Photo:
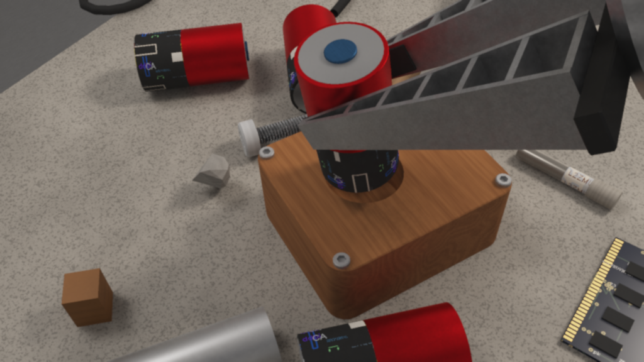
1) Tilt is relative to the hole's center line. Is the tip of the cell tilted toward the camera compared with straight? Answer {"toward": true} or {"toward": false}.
{"toward": false}

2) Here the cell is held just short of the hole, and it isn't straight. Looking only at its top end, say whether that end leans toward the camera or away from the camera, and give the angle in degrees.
Toward the camera, 4°

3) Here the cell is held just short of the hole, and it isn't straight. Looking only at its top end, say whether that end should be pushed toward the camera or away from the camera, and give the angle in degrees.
Away from the camera, 4°

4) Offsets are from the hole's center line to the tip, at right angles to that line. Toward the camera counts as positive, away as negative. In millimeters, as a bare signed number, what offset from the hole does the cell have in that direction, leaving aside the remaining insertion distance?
4

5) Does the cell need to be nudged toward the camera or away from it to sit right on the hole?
Away from it

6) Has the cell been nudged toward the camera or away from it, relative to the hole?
Toward it

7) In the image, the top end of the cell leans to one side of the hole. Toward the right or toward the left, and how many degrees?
Toward the left, 7°

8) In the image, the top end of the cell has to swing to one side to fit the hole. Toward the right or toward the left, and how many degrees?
Toward the right, 7°

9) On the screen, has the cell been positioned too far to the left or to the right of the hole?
It has been positioned too far to the left.

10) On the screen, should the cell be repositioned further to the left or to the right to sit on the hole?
It should be repositioned further to the right.

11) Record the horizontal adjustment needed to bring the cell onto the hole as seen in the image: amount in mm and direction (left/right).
2 mm right
